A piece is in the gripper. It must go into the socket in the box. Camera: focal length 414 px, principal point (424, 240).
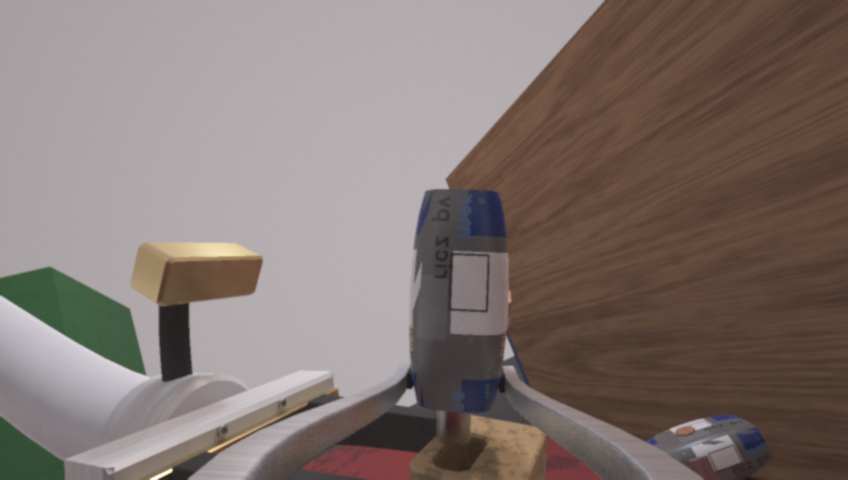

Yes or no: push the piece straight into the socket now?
No. Tilt the piece's tail end 2° to the left, pivoting on its tip. Roll it 21° clockwise, as seen from its tail end. Shift the piece 3.0 mm to the right and 4.6 mm toward the viewer. Then slide it straight in.
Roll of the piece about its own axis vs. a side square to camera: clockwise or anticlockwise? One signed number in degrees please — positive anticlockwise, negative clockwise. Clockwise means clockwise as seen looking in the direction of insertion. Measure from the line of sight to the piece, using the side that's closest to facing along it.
0
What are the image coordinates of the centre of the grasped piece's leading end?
(453, 429)
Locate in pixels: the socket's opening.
(462, 449)
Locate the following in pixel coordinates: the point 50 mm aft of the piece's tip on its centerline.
(458, 286)
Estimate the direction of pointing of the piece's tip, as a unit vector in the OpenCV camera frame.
[-0.04, 1.00, -0.03]
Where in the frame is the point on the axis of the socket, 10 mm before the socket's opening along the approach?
(462, 420)
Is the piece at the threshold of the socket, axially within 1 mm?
no
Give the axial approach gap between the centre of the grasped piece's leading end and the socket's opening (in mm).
4.8 mm
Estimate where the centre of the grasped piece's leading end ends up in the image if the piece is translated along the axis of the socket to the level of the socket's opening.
(453, 443)
